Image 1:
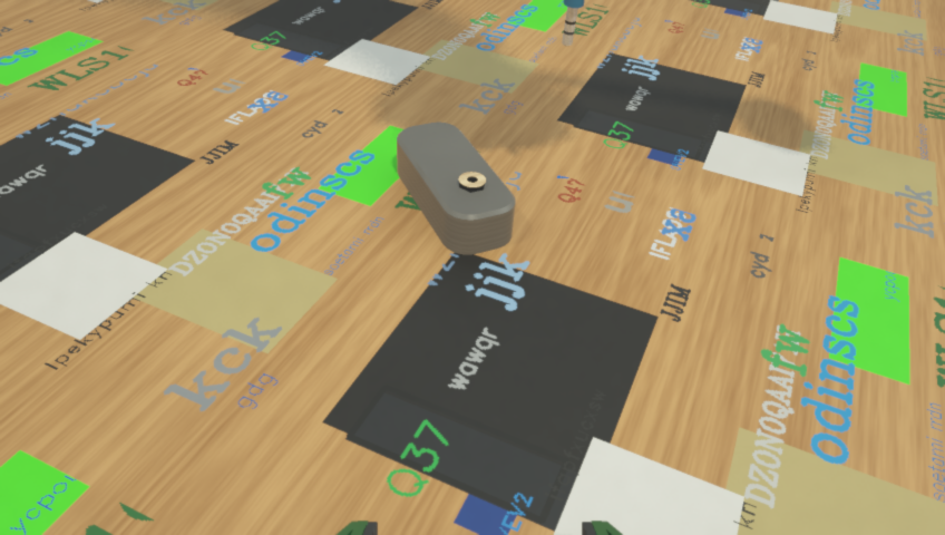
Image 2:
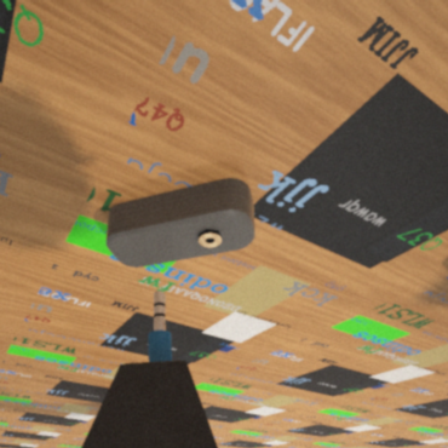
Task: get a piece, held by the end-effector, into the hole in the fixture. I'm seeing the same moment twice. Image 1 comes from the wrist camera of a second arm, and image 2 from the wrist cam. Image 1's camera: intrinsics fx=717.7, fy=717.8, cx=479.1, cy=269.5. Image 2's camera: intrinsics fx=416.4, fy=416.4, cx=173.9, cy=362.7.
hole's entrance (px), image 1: (472,179)
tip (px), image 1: (566,44)
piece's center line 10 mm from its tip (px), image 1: (571,15)
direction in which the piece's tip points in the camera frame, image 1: [-0.07, 0.71, 0.70]
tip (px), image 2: (159,292)
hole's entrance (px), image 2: (210,240)
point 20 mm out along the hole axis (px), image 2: (209,283)
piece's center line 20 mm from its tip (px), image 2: (160,353)
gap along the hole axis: 41.7 mm
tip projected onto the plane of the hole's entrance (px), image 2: (164,183)
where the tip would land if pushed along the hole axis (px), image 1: (551,152)

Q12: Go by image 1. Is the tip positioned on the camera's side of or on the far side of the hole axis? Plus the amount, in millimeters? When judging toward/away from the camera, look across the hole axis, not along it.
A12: far side, 23.0 mm

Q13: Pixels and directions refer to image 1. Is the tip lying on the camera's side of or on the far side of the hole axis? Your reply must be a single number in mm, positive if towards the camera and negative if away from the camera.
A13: -23.0

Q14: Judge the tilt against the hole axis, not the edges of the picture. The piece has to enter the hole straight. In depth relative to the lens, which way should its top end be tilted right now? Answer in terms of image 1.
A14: Away from the lens
